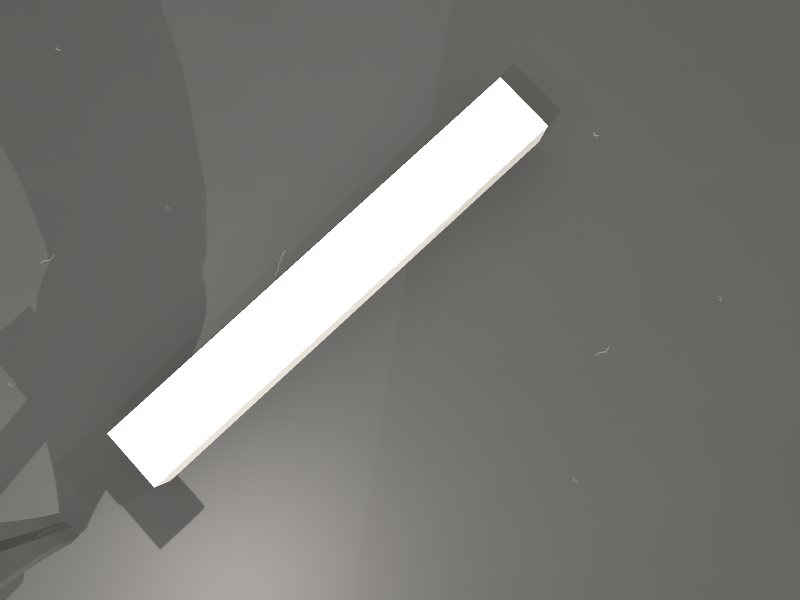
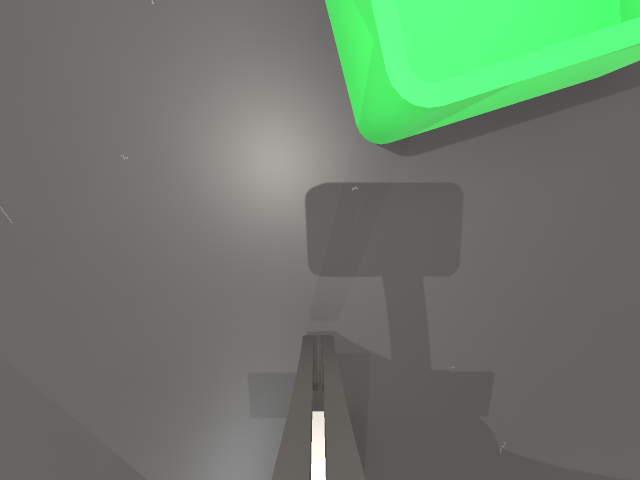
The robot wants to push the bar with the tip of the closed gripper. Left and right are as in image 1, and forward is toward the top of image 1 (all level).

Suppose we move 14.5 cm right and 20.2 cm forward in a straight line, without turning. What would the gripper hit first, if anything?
The bar
